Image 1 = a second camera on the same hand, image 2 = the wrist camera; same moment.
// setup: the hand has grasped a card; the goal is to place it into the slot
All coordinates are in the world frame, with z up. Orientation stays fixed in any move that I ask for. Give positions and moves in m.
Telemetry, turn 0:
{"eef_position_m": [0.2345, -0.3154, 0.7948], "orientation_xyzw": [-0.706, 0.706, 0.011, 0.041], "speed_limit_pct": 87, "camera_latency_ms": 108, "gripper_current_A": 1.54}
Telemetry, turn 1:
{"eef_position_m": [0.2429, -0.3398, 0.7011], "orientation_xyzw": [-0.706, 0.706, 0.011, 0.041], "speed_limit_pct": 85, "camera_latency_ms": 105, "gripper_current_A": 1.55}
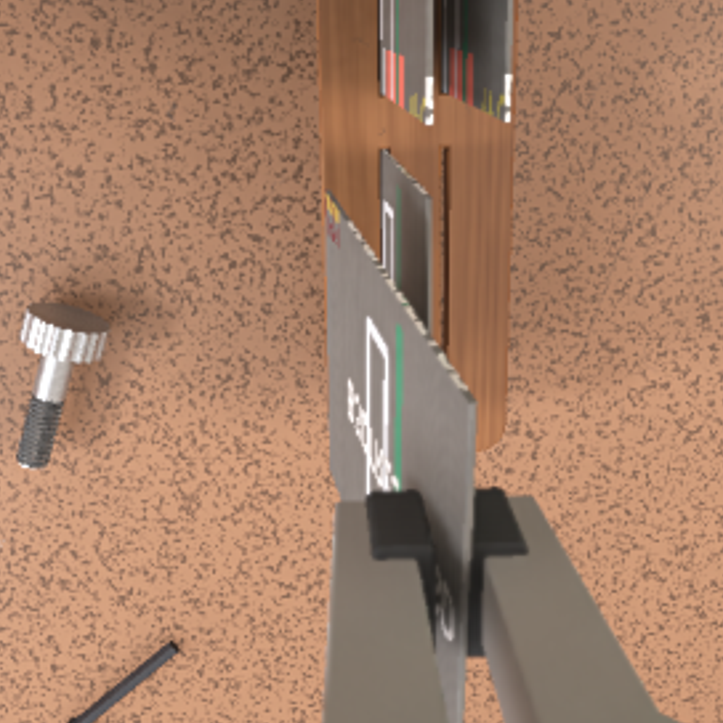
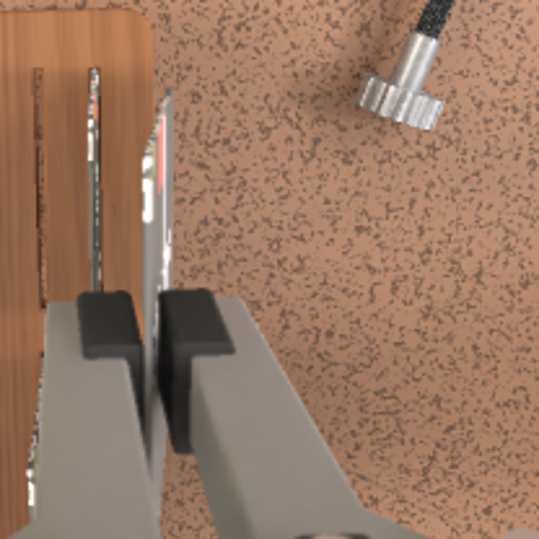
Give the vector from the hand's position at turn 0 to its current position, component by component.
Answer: [0.0084, -0.0244, -0.0937]
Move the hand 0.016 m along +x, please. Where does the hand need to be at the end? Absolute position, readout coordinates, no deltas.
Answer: [0.2589, -0.3398, 0.7011]
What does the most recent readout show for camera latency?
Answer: 105 ms
